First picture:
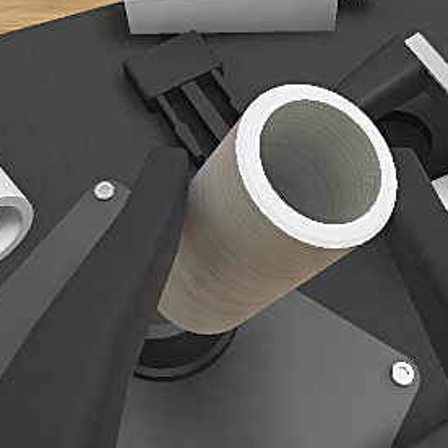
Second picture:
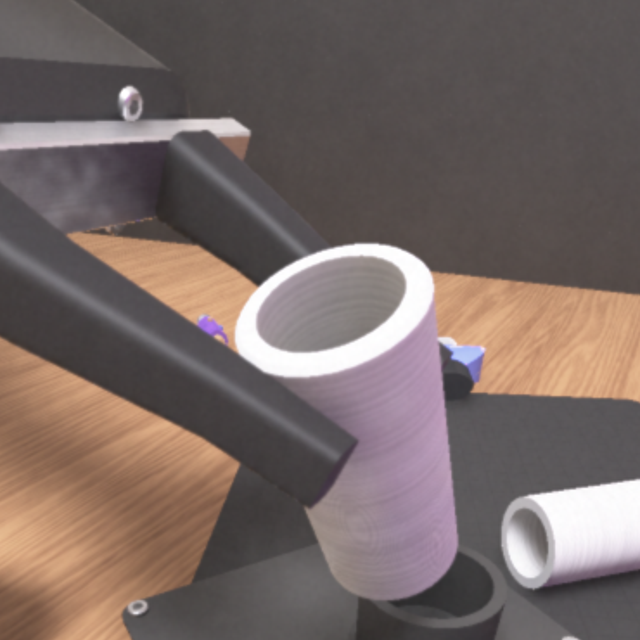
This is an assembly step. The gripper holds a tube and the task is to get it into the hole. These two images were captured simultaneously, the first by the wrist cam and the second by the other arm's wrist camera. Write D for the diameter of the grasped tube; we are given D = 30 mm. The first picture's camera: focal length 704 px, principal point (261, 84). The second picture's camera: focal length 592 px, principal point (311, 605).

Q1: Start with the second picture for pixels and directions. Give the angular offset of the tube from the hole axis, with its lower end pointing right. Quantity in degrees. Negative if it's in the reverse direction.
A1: 11
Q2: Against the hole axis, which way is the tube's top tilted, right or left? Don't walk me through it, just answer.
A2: Left
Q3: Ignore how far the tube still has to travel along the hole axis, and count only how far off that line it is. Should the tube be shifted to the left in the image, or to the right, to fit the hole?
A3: It should be shifted to the right.
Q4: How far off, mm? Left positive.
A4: 11.1 mm
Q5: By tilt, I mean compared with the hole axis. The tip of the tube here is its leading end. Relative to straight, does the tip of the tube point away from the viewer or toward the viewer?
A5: away
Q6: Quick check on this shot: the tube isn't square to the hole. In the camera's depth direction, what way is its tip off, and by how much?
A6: Away from the camera, 21°
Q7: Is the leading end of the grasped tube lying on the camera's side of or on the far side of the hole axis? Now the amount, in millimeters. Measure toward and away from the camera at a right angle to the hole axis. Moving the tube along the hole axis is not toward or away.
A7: Camera's side, 10.7 mm
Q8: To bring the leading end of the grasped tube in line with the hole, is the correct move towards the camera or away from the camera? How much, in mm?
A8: Away, 10.7 mm
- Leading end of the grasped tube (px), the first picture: (204, 267)
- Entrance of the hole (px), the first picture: (158, 266)
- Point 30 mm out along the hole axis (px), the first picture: (143, 208)
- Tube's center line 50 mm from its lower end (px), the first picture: (296, 182)
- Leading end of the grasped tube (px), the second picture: (390, 544)
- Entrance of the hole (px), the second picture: (432, 579)
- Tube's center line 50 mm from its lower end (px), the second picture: (343, 359)
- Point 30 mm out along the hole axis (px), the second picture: (451, 473)
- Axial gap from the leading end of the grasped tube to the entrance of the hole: 16.2 mm
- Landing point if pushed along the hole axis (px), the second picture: (384, 599)
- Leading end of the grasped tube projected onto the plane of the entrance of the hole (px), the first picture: (208, 295)
